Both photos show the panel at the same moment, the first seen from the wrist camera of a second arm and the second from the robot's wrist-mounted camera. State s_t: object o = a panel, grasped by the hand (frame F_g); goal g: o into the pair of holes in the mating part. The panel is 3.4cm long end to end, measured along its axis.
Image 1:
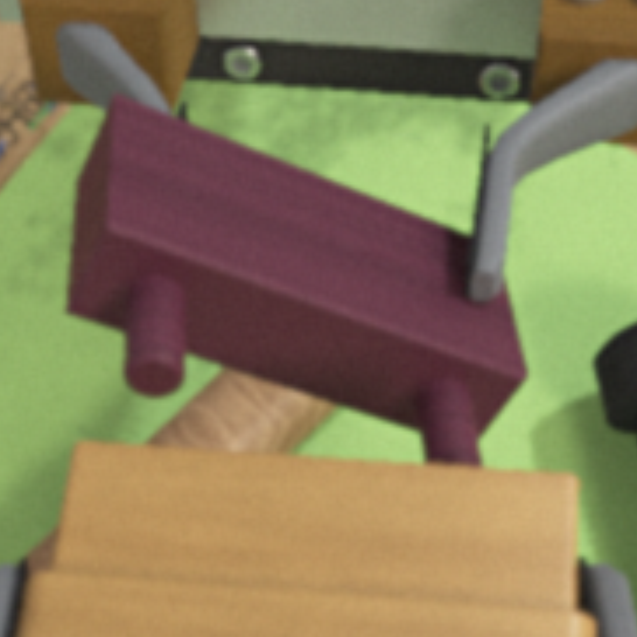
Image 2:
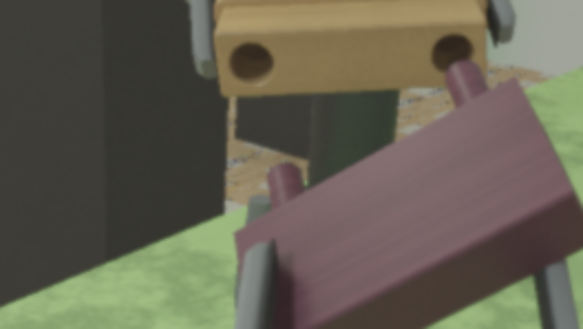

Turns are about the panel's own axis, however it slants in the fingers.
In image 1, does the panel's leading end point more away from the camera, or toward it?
Toward
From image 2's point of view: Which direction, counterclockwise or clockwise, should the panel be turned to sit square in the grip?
Clockwise
